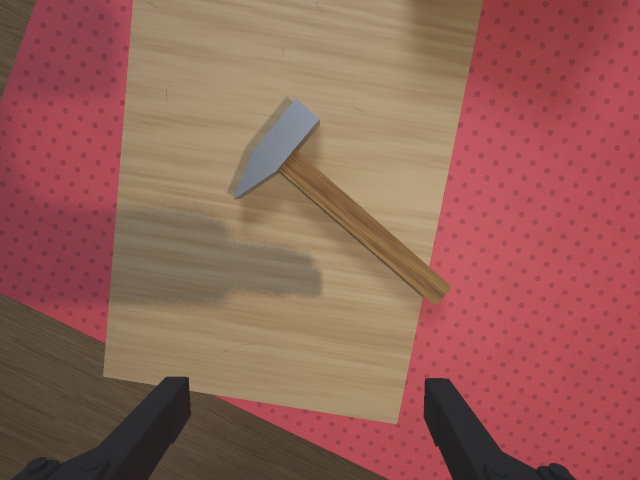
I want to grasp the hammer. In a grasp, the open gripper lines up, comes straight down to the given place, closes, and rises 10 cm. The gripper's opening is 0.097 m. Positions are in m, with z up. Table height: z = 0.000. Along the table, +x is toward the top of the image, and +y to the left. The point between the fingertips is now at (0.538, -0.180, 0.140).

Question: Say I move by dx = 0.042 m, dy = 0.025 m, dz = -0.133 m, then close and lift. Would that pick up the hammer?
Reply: No.
